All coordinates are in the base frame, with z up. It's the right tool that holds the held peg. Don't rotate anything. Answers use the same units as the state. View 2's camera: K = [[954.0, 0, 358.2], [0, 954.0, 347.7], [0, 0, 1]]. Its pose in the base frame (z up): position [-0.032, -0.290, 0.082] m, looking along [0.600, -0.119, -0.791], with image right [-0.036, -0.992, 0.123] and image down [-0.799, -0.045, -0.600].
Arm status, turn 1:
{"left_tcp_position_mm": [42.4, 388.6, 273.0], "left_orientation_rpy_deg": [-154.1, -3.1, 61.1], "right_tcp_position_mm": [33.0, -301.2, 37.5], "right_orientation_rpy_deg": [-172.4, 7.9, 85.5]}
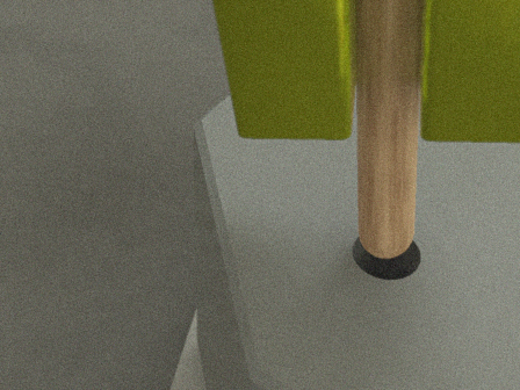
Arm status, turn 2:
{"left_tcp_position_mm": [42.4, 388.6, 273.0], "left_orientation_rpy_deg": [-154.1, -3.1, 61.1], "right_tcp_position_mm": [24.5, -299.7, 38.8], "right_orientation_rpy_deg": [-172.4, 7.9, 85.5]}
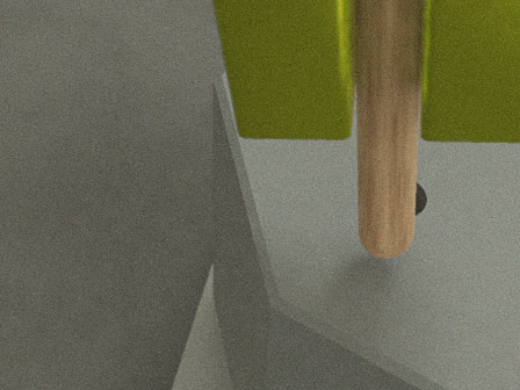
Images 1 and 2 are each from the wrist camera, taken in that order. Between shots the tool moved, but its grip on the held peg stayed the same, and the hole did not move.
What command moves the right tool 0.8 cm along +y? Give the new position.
[24.5, -291.7, 38.8]
